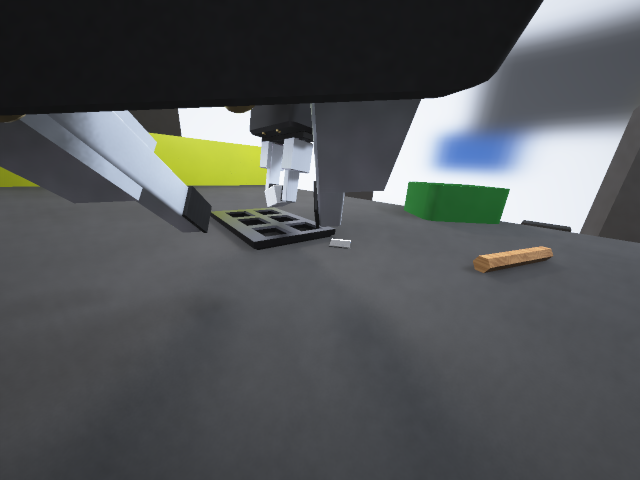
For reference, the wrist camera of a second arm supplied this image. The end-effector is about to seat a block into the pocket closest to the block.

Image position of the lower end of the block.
(280,205)

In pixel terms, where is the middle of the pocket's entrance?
(283,218)

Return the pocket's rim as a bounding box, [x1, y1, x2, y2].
[269, 215, 298, 221]

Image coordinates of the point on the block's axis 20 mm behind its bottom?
(277,188)

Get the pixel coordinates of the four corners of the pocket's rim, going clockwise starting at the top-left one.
(269,216), (285,215), (298,219), (280,221)

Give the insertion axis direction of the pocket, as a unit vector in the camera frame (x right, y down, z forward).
[-0.06, 0.95, 0.32]

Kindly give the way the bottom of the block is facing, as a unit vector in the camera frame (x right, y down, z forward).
[0.17, 0.98, 0.08]

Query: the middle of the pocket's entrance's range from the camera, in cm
27.5 cm

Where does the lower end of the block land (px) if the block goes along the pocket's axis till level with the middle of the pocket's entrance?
(280,217)

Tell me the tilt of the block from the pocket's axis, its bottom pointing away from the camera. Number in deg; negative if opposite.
-16

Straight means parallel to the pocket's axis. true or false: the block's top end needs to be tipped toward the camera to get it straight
true

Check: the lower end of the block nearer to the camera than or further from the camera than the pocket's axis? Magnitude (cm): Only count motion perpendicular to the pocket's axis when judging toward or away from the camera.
Hard to tell from this view: probably between 0.8 cm nearer and 1.6 cm further. A closer look or another angle would help.

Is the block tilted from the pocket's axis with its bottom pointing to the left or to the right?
Right

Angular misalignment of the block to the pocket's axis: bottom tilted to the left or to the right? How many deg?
Right, 10 deg

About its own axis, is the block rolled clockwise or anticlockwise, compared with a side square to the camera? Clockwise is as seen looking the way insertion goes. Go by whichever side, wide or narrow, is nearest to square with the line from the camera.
Anticlockwise
